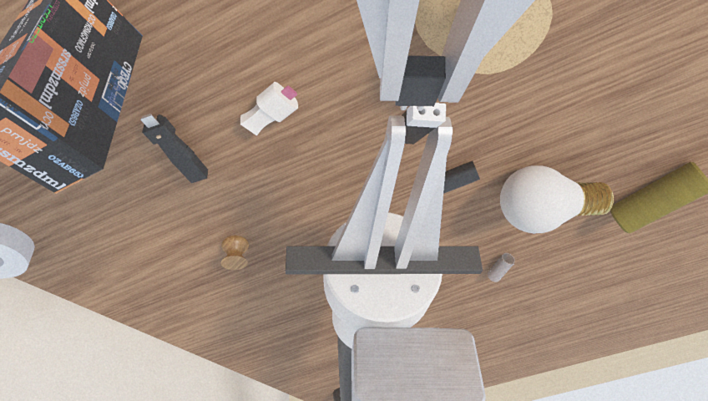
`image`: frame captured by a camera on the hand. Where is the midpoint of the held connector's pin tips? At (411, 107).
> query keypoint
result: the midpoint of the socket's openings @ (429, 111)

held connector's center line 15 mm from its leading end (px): (417, 86)
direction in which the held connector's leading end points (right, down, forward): [0.01, 0.19, 0.98]
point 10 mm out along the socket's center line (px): (438, 103)
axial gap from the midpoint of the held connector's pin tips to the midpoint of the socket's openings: 12 mm
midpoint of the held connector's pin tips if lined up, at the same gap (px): (440, 101)
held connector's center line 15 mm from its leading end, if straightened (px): (425, 92)
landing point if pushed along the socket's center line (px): (402, 117)
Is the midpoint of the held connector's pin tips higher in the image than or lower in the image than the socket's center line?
lower
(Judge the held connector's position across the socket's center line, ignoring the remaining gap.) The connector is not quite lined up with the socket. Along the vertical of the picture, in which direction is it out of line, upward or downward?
Downward
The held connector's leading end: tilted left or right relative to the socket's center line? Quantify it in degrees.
8° right
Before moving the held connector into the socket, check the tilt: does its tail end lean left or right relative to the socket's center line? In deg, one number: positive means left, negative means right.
8
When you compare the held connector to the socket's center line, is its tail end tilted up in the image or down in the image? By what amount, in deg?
7° up
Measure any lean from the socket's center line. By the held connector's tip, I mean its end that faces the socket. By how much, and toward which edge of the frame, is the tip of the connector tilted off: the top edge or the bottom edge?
7° toward the bottom edge
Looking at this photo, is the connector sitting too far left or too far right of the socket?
It's sitting too far left.
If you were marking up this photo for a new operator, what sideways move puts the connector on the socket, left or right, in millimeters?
Right, 9 mm
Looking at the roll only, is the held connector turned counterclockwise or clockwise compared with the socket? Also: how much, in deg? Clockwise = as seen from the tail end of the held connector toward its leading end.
0°
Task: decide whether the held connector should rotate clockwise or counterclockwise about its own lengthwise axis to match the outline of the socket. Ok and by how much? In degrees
0°
